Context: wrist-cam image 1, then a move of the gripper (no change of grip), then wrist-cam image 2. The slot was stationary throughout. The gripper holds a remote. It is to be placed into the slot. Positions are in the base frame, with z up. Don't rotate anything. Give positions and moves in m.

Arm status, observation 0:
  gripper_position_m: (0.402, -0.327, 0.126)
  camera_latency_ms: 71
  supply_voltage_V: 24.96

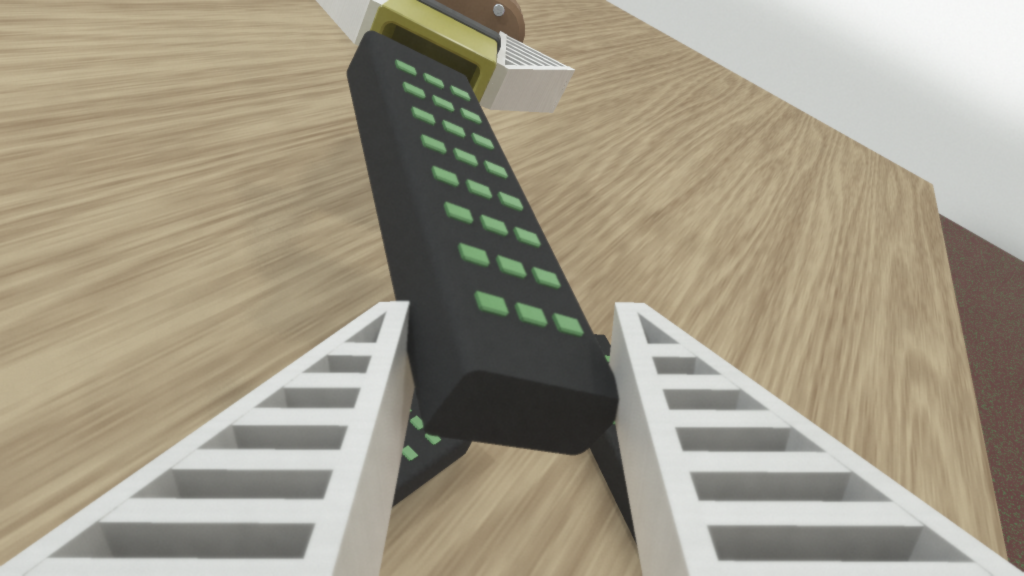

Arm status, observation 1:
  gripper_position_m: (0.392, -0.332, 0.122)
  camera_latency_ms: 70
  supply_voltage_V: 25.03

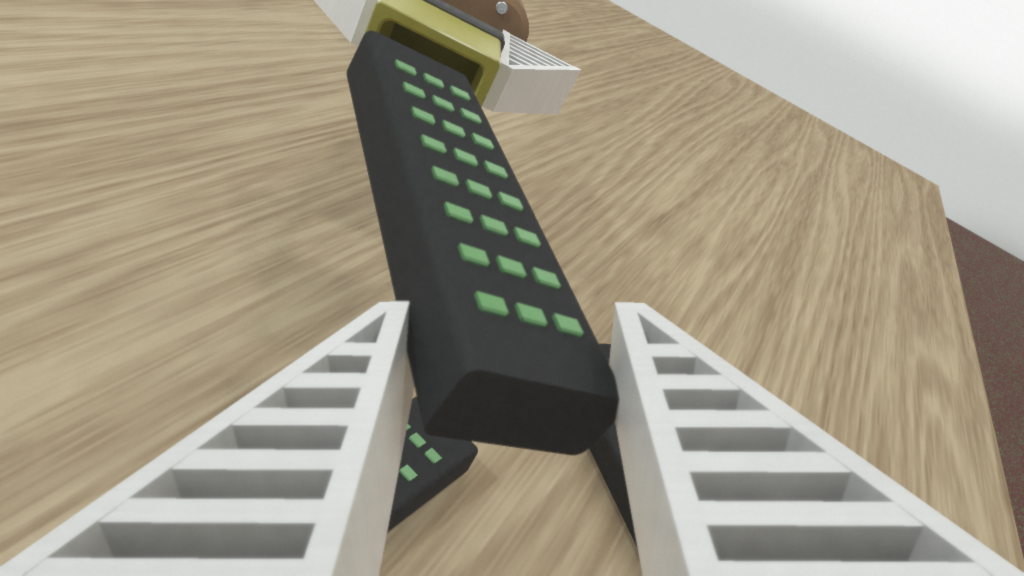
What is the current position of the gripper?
(0.392, -0.332, 0.122)
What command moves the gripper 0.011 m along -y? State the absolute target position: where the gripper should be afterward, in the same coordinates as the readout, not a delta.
(0.392, -0.343, 0.122)
